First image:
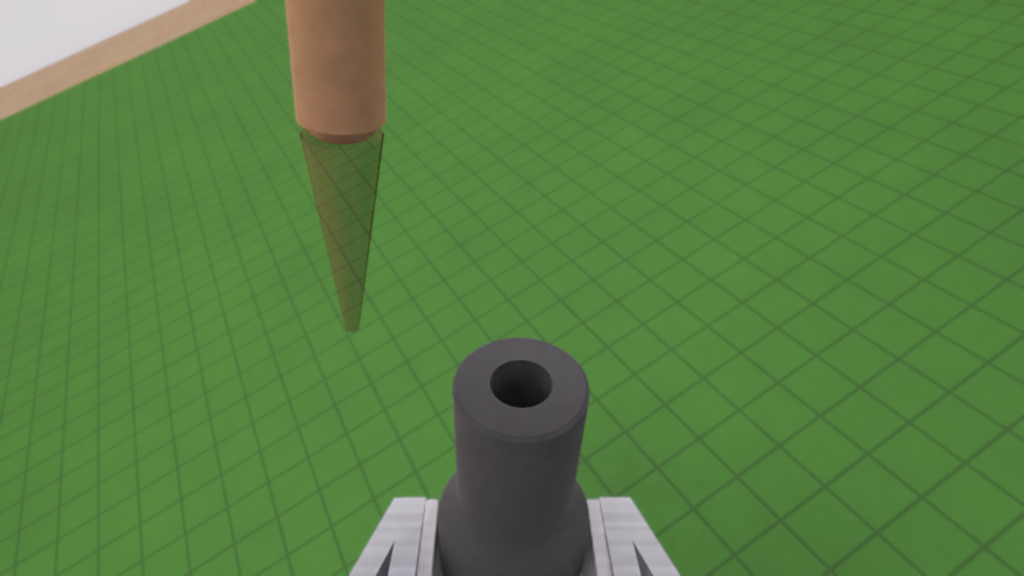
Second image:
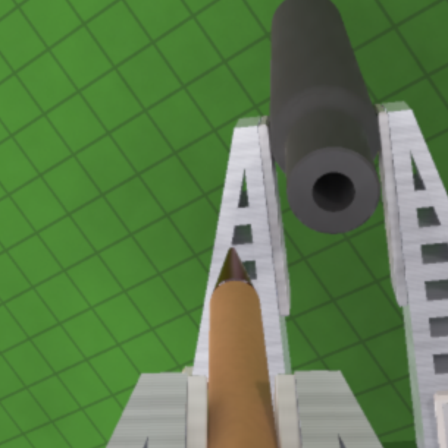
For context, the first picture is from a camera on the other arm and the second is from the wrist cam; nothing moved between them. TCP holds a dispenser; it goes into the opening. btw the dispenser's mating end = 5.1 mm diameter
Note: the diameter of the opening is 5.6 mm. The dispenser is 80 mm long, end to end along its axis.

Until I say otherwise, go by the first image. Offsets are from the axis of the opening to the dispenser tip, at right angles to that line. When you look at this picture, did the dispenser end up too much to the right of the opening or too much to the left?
left
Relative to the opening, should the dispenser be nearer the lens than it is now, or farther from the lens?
Farther
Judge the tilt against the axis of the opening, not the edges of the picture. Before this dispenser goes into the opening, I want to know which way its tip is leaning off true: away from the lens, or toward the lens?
Toward the lens
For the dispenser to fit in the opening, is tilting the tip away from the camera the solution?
Yes
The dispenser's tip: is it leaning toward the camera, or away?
toward
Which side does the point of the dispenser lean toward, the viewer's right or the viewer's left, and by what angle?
The viewer's left, 5°
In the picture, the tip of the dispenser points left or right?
left
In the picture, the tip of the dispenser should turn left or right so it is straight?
right
